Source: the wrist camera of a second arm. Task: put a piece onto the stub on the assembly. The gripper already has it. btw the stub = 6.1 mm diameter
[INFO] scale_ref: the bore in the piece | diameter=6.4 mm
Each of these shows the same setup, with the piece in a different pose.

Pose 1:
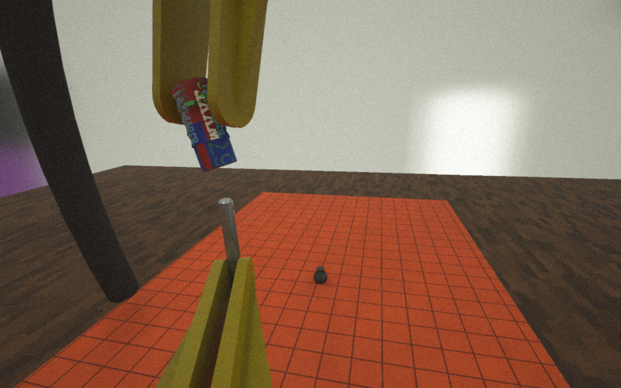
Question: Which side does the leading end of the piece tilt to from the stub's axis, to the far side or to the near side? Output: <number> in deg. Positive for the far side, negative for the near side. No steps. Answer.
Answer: -12

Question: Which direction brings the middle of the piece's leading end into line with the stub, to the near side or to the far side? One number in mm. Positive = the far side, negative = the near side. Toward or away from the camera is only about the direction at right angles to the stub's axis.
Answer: -5.6
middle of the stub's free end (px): [225, 199]
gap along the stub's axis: 13.0 mm

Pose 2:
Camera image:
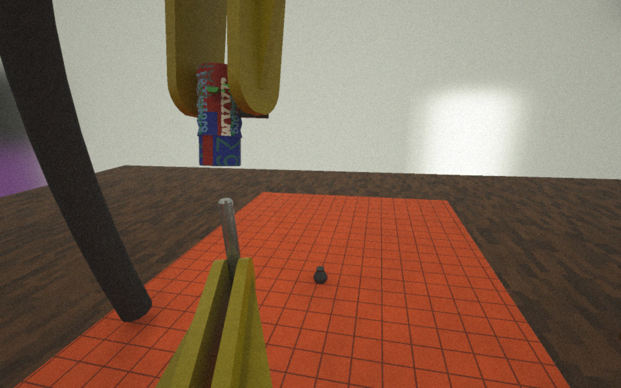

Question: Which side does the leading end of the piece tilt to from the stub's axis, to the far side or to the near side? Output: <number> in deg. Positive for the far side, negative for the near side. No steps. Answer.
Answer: -8

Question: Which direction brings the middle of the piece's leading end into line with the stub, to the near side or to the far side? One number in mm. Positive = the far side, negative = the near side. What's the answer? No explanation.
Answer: 8.9
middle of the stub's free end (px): [225, 199]
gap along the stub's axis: 16.0 mm
